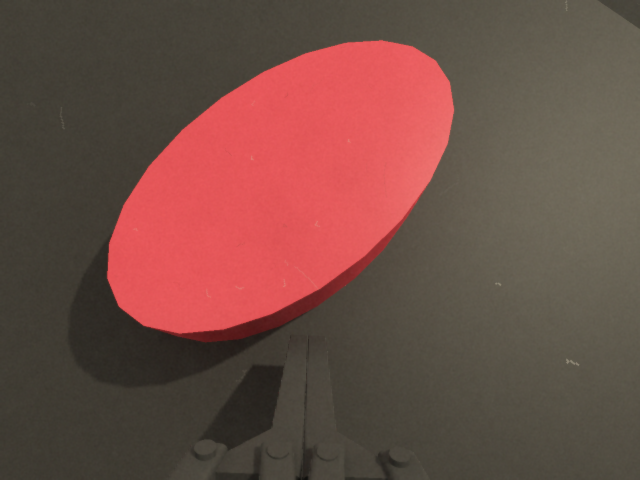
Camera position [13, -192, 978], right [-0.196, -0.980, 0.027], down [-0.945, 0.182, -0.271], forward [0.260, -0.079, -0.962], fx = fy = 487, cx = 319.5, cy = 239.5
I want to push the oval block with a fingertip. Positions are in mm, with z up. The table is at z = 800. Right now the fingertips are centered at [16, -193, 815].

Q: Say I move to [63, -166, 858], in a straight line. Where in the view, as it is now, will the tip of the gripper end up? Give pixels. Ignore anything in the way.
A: [169, 202]

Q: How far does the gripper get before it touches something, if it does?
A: About 9 mm

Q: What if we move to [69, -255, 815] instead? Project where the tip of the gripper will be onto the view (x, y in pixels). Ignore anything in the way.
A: [449, 184]
